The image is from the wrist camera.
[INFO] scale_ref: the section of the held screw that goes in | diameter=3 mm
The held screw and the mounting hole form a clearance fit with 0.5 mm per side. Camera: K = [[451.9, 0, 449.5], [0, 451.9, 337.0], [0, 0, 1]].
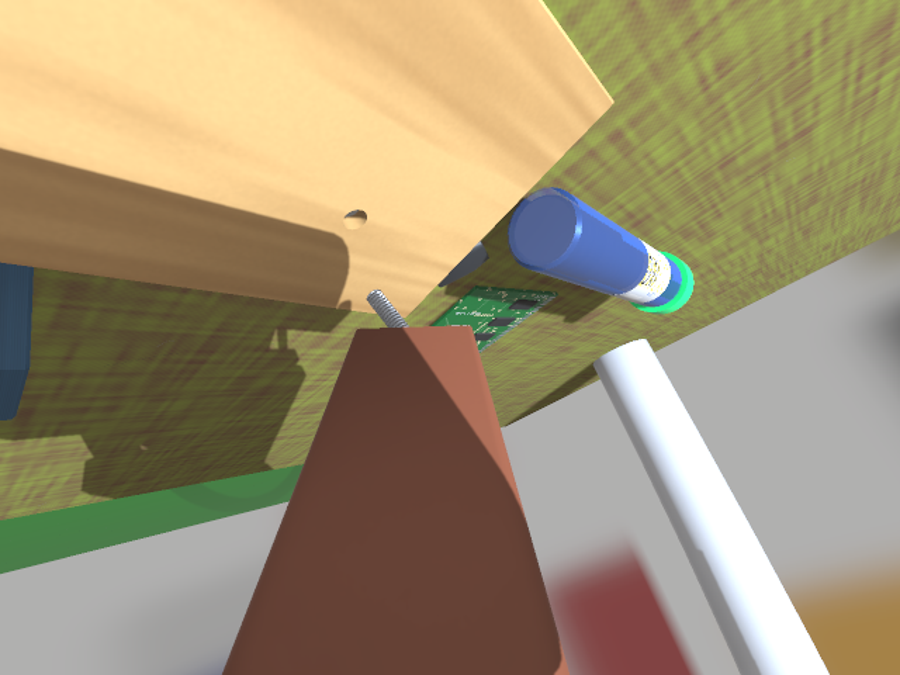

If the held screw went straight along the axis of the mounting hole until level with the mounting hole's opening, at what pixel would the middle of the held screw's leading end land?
(355, 259)
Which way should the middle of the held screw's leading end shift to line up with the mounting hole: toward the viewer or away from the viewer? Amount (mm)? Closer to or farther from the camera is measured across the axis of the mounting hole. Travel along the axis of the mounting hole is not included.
8.9 mm toward
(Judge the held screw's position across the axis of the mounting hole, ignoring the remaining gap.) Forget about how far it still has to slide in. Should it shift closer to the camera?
Yes
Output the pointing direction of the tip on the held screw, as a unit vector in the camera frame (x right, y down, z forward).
[-0.61, -0.73, 0.31]
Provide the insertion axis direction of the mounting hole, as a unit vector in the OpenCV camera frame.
[-0.44, -0.80, 0.41]
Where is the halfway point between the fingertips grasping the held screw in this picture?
(418, 358)
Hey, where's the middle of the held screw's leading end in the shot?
(373, 295)
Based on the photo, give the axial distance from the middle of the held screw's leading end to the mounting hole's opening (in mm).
8.4
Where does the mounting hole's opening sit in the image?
(355, 219)
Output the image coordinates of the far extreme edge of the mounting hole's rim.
(358, 227)
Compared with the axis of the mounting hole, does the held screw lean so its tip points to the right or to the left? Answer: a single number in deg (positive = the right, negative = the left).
-11
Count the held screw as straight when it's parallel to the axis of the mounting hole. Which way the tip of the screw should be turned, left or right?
It should be turned to the right.
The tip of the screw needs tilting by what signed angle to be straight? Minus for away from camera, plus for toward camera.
-5°
